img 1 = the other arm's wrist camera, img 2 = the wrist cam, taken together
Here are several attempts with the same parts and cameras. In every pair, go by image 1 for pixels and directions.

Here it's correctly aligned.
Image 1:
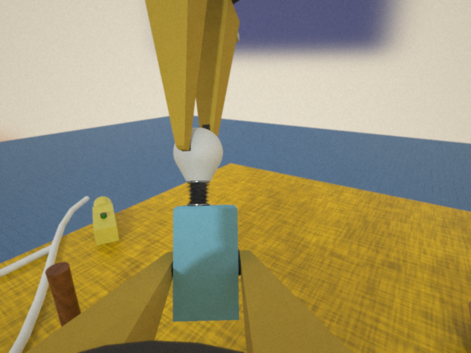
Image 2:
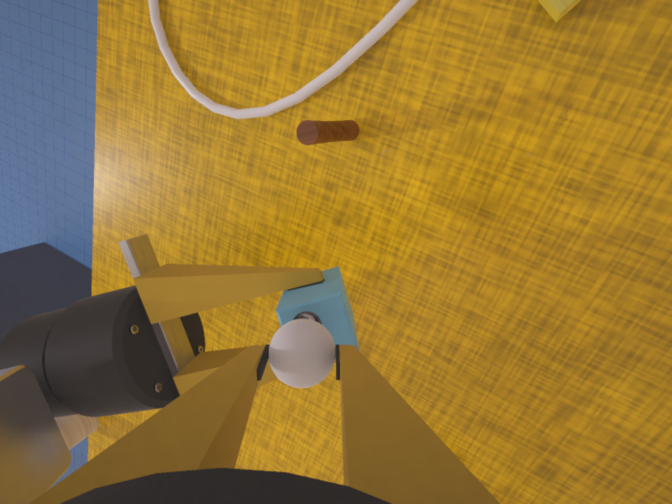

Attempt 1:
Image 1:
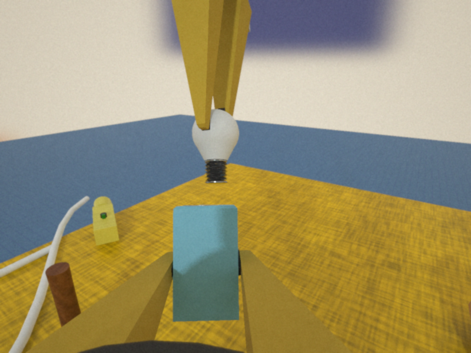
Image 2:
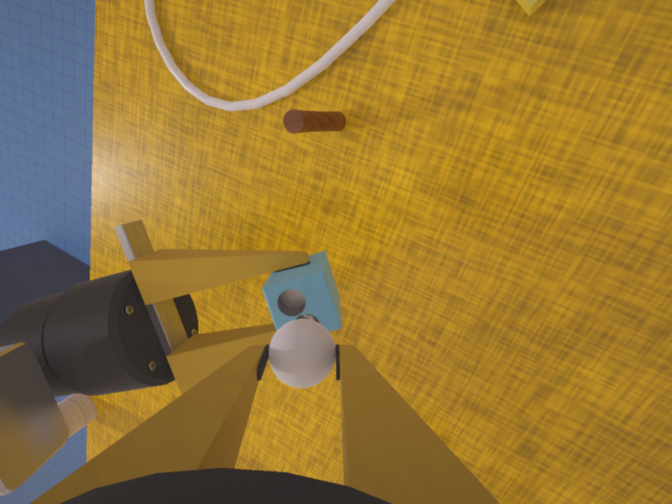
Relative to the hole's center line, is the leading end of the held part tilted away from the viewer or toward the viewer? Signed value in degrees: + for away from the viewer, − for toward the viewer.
0
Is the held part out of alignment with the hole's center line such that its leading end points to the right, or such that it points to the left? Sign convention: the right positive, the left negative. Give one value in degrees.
0
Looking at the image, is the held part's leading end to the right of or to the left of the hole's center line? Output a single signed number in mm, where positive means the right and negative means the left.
9
